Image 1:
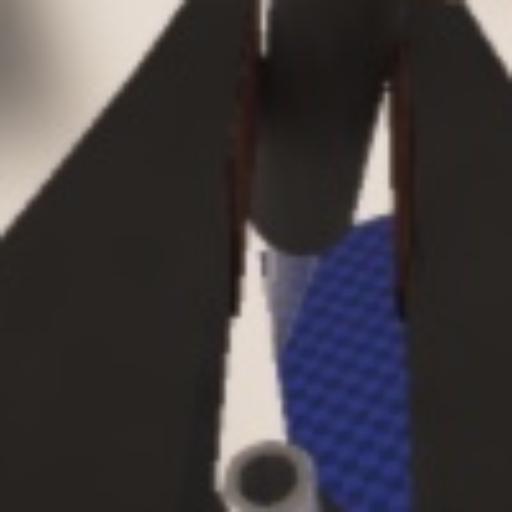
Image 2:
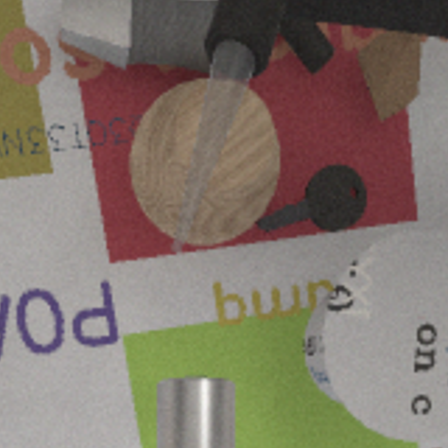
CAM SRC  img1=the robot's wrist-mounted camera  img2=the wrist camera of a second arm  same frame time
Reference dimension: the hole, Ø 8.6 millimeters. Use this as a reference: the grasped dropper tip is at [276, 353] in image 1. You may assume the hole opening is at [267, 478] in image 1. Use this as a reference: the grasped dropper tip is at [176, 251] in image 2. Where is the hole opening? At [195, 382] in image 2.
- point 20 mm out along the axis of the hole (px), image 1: [249, 388]
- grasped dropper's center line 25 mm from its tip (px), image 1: [291, 266]
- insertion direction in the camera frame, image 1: [0.08, 0.80, 0.60]
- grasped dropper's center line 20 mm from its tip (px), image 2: [207, 148]
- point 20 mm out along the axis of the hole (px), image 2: [195, 260]
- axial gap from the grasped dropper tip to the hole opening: 22.6 mm
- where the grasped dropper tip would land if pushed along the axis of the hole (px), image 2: [176, 385]
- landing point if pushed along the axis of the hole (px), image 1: [293, 456]
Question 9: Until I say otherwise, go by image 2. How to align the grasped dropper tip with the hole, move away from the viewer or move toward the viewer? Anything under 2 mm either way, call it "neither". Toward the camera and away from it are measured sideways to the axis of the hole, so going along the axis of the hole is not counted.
toward
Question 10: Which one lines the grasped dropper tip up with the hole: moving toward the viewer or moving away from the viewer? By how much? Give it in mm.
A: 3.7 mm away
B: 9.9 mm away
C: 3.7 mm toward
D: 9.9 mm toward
C
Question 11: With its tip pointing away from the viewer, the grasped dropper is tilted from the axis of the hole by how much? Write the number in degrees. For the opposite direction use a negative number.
-11
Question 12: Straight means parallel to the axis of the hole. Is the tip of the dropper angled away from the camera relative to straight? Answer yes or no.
no
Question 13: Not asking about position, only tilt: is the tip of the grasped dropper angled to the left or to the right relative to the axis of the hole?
left
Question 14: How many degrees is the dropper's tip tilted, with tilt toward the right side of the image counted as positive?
-16°
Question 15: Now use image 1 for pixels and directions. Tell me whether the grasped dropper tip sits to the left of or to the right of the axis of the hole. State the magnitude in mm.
4.2 mm right
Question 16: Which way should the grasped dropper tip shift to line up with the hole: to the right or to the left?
left
